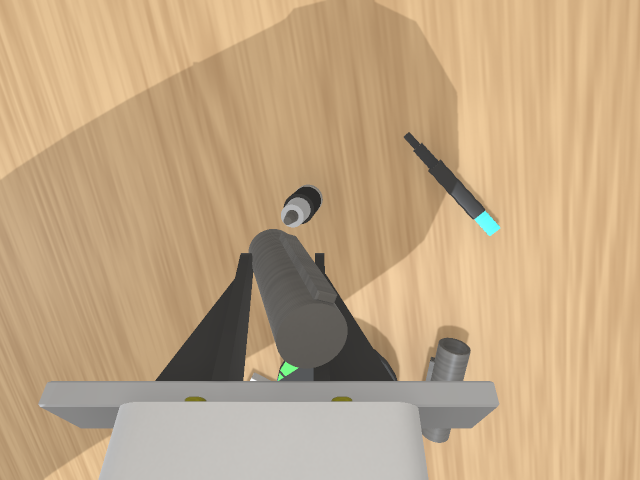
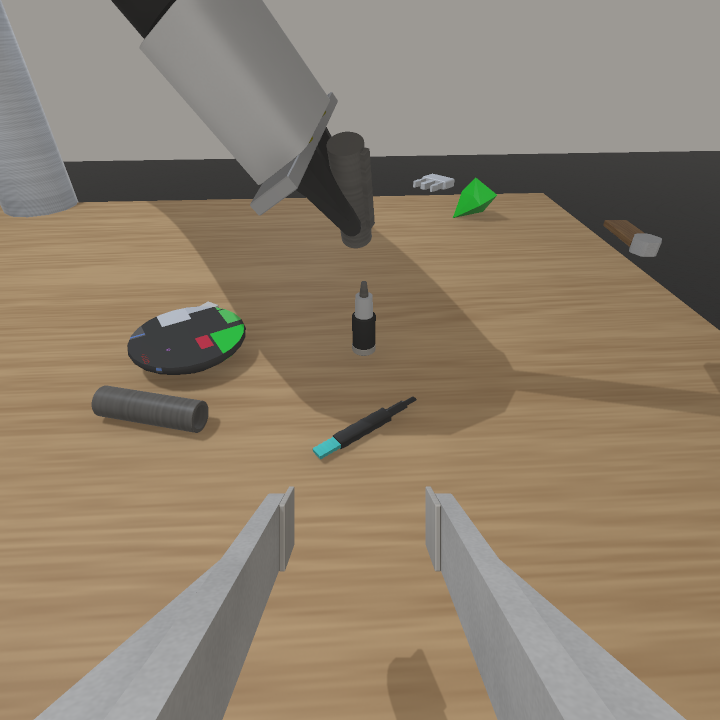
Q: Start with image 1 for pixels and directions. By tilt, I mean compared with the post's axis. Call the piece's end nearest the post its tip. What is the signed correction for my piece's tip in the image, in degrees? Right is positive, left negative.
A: 25°
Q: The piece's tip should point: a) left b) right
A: b
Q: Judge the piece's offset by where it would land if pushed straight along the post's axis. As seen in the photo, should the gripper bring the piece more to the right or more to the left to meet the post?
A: It should bring it more to the left.
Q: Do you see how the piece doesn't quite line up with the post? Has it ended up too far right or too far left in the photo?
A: It's ended up too far right.
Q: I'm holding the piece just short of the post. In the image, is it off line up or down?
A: down
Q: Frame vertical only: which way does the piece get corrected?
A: Toward the top
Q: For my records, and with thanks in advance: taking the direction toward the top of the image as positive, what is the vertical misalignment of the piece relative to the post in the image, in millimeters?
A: -4 mm
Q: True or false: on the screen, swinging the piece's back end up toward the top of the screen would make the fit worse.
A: False
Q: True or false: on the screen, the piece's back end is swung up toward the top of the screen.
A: False
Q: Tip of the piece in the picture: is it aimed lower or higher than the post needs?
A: higher
